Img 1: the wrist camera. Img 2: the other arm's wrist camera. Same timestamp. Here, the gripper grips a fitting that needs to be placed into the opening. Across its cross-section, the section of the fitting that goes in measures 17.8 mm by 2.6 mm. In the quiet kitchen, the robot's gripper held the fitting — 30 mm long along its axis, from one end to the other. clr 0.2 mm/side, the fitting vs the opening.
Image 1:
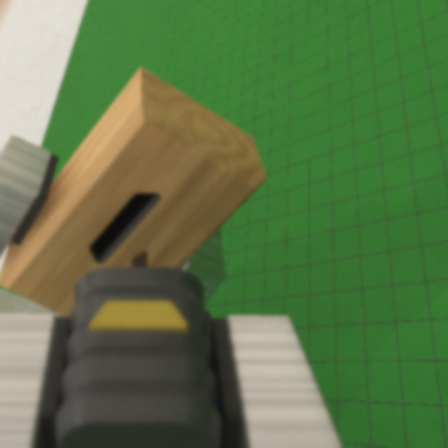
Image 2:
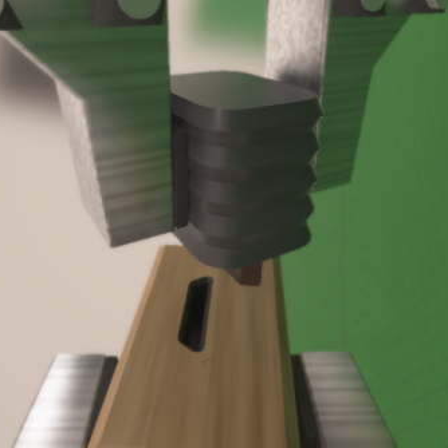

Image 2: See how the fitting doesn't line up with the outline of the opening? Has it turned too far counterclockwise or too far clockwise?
counterclockwise

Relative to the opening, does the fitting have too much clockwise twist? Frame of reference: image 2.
No.

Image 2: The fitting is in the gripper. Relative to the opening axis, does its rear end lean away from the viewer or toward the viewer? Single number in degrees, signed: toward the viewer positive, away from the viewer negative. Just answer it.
0.0

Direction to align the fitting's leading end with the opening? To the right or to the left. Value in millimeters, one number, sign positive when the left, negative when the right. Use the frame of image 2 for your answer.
+5

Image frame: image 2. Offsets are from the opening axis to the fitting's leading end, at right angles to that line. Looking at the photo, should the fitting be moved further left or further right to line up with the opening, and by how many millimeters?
Further left, 5 mm

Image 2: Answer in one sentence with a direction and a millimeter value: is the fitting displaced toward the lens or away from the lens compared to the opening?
It is displaced 1 mm toward the lens.

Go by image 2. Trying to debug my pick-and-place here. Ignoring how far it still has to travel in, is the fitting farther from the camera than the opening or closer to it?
Closer

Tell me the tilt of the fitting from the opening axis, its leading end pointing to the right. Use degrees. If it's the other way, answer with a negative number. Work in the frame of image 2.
0.0
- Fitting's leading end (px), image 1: (139, 289)
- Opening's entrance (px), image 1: (121, 226)
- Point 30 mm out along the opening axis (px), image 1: (113, 379)
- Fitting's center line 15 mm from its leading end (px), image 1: (138, 372)
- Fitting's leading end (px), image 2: (223, 260)
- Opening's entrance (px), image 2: (196, 309)
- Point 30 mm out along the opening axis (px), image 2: (195, 153)
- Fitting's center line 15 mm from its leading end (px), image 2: (225, 178)
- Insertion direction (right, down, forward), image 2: [0.00, 0.94, 0.34]
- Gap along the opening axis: 11 mm
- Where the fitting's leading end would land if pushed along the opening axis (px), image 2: (222, 314)
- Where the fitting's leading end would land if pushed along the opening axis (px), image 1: (139, 241)
